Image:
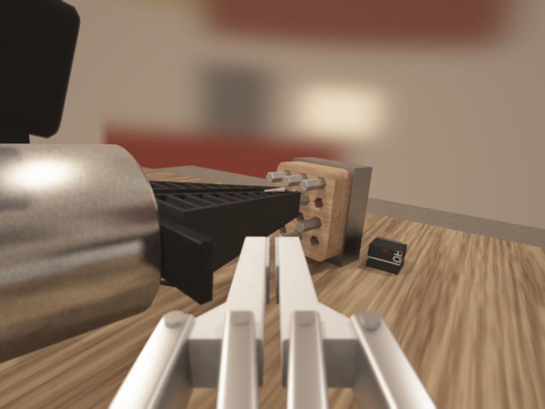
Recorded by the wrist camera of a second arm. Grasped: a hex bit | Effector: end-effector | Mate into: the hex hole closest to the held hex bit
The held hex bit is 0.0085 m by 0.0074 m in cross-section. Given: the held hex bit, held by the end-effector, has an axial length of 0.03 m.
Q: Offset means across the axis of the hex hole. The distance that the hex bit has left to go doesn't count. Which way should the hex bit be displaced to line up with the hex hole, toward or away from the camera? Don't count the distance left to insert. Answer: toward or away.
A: toward
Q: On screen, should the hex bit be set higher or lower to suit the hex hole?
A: lower
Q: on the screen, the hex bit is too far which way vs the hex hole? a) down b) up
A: b
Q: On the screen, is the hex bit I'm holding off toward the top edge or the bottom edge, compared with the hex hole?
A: top
